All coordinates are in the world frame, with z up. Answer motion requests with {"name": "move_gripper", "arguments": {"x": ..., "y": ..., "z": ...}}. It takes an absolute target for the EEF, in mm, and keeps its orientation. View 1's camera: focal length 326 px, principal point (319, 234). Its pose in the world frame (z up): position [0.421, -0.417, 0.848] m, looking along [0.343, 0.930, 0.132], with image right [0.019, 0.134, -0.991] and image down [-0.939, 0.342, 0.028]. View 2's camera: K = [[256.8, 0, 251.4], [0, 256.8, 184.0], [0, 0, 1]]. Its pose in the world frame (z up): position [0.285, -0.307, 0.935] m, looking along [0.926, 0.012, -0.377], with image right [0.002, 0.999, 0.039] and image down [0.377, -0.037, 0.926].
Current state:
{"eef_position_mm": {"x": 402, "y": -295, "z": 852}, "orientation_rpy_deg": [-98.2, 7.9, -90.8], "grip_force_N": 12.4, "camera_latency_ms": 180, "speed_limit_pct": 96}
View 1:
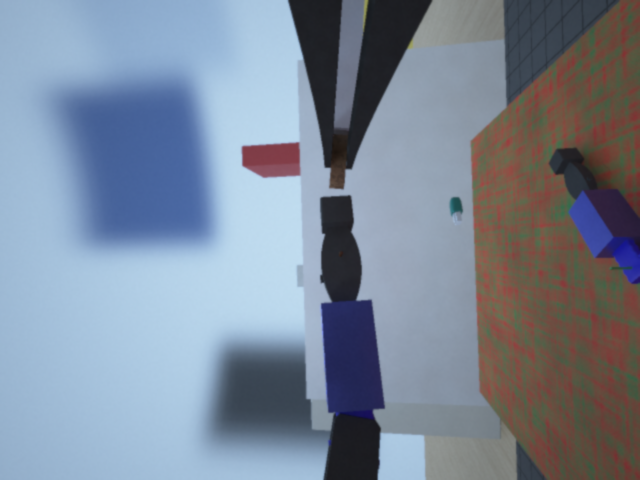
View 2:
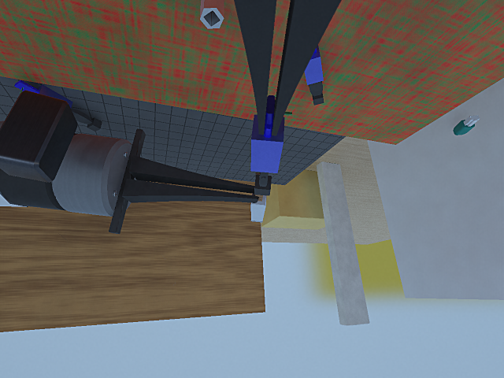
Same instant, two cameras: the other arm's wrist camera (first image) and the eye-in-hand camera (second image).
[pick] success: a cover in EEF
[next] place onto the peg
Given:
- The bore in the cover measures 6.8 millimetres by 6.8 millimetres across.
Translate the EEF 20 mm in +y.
{"name": "move_gripper", "arguments": {"x": 402, "y": -275, "z": 852}}
